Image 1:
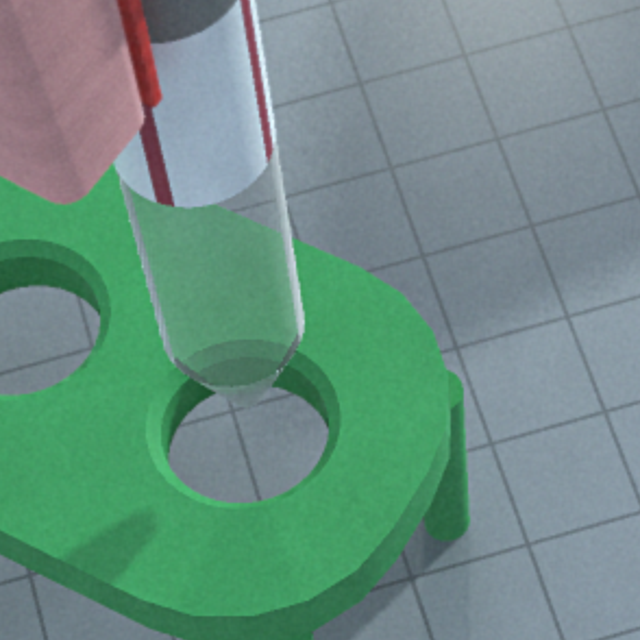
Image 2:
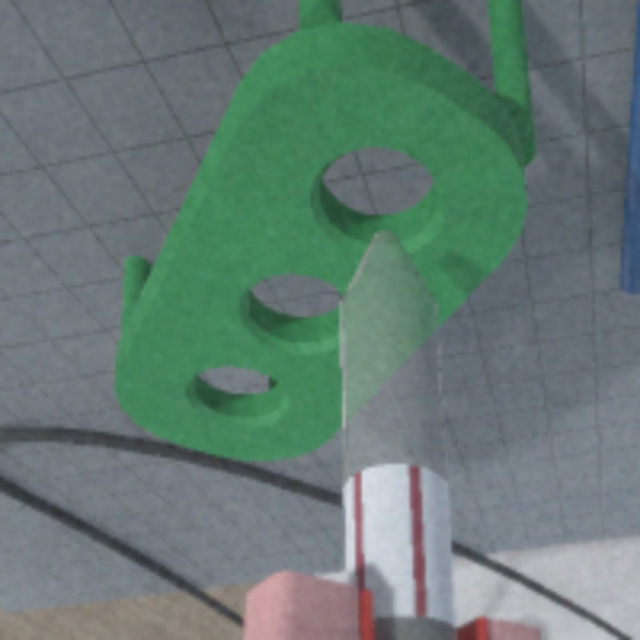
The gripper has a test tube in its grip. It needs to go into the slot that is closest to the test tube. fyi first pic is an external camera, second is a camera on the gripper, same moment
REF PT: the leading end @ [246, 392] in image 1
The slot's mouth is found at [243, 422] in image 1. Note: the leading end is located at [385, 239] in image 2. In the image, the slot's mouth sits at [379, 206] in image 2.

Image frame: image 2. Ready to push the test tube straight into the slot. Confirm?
Yes. It's lined up and straight, so slide it straight in.
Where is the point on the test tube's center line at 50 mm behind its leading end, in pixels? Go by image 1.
[169, 28]
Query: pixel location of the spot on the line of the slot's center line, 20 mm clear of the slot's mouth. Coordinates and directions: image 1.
[216, 303]
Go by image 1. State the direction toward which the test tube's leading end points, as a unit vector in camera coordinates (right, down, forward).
[0.06, 0.42, 0.90]
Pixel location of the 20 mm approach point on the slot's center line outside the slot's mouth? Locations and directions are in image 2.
[384, 332]
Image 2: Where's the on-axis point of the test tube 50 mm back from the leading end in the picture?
[400, 587]
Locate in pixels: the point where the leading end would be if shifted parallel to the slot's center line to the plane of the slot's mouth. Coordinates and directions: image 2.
[384, 200]
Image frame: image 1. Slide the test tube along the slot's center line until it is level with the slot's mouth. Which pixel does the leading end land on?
[254, 428]
